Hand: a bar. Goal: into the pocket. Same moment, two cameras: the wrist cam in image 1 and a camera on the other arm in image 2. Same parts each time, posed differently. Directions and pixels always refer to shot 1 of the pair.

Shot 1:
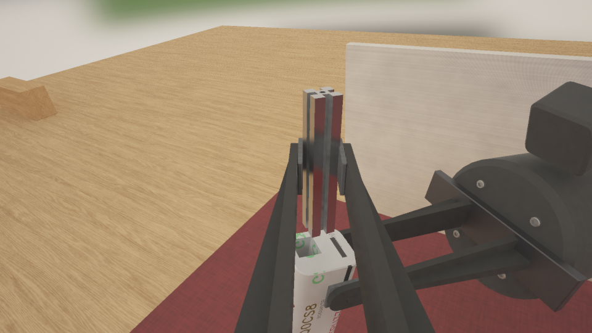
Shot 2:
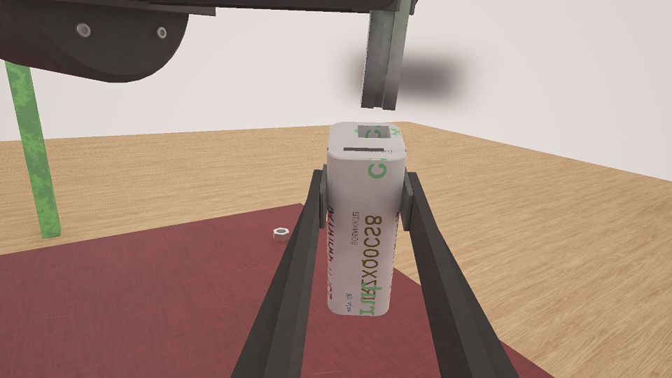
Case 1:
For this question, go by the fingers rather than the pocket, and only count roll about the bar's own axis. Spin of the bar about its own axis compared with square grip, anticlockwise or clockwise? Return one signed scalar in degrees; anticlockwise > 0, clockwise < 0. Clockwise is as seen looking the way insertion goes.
23
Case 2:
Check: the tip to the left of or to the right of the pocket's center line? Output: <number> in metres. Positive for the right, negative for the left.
0.0033
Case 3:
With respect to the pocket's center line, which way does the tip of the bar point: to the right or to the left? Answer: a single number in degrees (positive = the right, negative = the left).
9
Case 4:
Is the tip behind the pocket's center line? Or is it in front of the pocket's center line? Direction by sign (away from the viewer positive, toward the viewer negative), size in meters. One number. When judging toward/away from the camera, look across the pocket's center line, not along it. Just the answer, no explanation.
0.0023
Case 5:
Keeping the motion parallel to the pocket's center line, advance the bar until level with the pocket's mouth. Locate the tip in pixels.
[314, 244]
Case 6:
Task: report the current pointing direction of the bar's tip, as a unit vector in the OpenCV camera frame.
[0.01, 0.87, 0.50]

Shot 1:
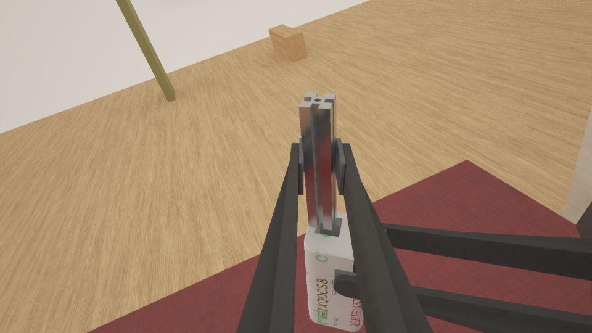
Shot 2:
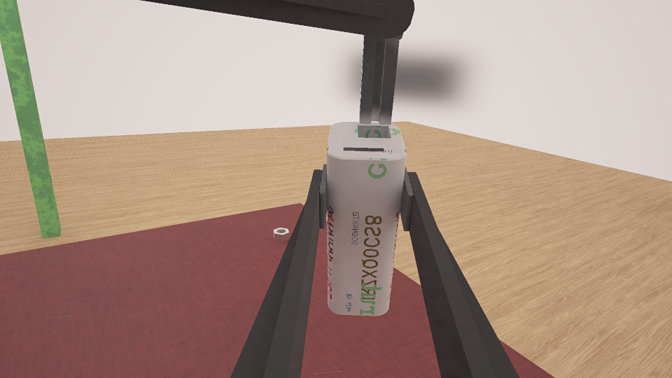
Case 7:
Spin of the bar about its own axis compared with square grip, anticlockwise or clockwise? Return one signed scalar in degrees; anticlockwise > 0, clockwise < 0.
-14
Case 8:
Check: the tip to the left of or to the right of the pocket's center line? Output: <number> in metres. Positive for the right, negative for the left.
-0.0026
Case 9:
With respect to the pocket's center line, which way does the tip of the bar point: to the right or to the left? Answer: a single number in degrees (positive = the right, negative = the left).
1
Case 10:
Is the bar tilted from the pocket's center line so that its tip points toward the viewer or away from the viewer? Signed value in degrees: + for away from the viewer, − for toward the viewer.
-1
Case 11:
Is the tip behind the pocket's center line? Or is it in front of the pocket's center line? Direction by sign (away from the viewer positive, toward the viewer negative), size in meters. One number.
0.0006
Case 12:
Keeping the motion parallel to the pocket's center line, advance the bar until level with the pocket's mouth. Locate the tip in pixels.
[322, 224]
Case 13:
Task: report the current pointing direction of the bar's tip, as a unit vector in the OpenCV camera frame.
[0.08, 0.77, 0.63]

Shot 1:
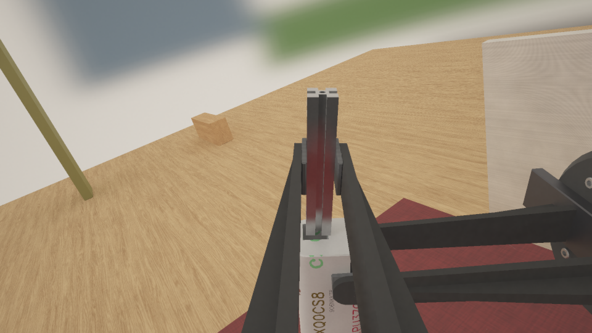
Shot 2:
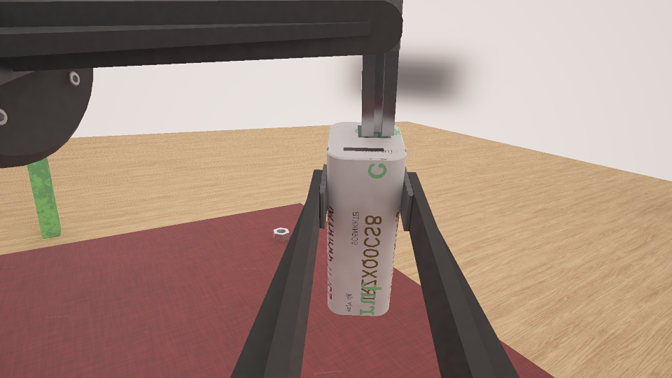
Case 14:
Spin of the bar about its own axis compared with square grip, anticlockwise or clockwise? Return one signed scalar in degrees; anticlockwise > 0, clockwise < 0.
0
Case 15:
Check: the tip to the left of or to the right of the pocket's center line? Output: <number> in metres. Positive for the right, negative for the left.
0.0012
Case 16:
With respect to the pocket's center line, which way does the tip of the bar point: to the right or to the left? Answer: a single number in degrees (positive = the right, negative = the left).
-3
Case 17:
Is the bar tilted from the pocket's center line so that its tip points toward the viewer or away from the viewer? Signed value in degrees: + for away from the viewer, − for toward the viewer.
2
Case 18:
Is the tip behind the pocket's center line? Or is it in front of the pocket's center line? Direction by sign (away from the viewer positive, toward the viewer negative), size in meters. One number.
0.0009
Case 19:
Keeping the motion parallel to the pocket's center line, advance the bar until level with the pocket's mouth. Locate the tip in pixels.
[318, 229]
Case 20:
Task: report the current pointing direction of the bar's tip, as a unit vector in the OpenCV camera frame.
[0.01, 0.87, 0.50]

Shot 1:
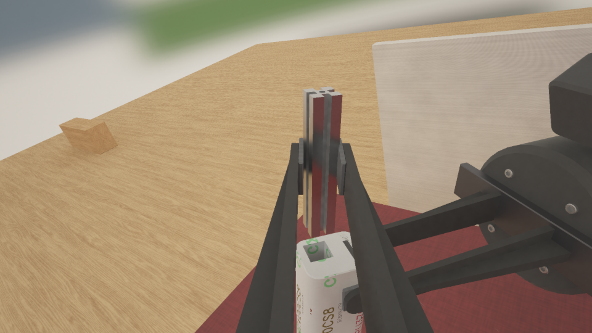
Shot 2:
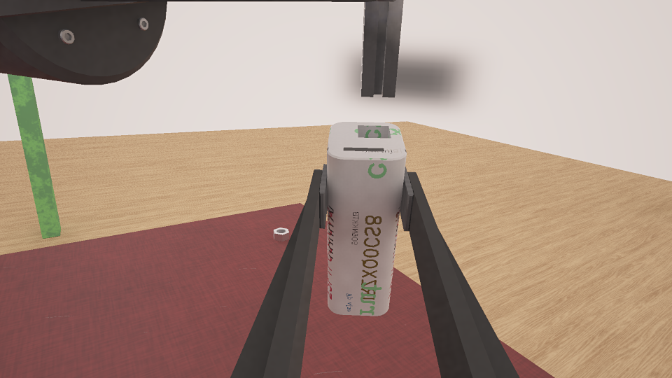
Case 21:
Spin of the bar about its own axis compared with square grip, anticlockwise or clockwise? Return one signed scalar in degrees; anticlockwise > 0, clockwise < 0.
19
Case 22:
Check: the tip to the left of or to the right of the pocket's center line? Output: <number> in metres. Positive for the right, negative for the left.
-0.0001
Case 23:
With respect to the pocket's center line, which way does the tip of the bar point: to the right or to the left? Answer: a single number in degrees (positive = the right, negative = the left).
0
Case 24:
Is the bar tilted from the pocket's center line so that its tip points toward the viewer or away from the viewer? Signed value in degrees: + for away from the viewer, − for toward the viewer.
0
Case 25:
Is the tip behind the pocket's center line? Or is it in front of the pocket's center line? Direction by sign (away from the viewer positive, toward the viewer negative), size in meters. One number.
0.0002
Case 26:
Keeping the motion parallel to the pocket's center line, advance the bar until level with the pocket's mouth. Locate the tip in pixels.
[317, 250]
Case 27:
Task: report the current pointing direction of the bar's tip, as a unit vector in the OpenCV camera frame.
[0.01, 0.87, 0.49]

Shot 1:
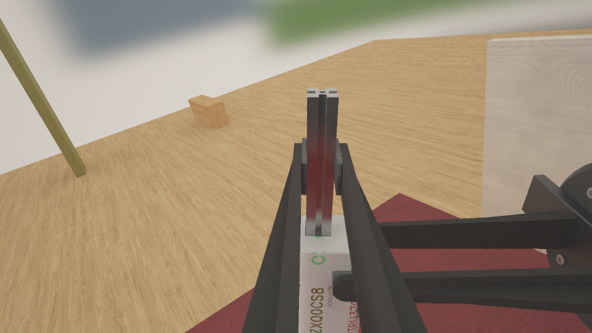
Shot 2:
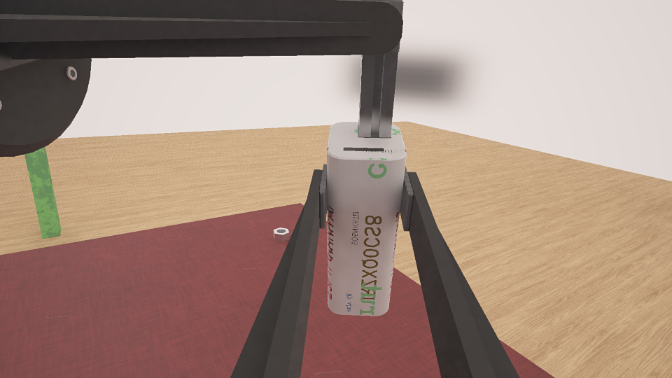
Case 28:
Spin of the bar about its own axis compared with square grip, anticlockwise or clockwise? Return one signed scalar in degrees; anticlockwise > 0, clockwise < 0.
0
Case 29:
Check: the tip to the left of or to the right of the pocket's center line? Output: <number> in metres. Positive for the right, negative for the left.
0.0000
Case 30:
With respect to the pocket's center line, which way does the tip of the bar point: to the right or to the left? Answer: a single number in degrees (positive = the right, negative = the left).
0
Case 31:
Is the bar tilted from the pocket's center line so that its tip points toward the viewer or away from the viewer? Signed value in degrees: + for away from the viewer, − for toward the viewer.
0
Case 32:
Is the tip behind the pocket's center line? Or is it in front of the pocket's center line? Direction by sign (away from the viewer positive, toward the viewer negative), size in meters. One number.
0.0000
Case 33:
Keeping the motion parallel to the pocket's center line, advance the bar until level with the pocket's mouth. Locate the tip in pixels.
[317, 227]
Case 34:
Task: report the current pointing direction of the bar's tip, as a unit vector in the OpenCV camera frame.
[0.01, 0.87, 0.50]

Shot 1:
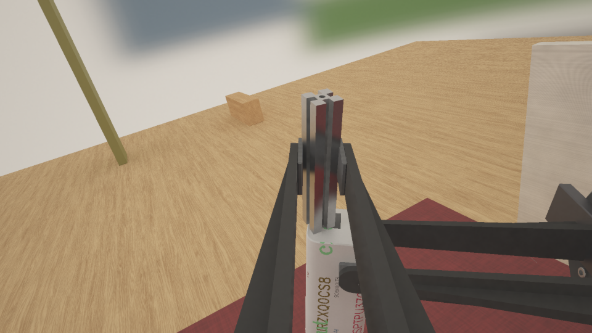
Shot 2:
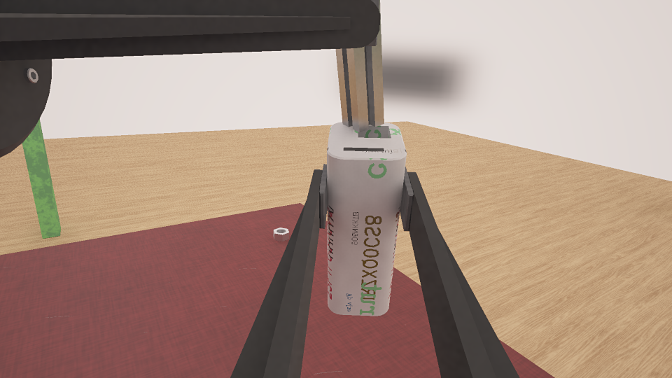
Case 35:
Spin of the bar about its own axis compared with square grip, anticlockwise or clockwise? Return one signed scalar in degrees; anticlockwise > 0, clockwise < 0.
28
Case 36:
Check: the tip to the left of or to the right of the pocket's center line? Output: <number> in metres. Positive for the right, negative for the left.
-0.0044
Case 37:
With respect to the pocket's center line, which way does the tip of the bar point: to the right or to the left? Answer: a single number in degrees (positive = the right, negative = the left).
0
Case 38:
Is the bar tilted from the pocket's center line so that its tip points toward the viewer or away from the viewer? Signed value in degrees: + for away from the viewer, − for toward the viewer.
6
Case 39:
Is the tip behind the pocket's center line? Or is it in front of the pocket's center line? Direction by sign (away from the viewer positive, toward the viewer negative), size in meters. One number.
-0.0033
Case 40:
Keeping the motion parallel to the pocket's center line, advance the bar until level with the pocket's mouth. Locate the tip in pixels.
[318, 224]
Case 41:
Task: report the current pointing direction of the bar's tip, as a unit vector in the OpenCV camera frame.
[0.02, 0.81, 0.58]
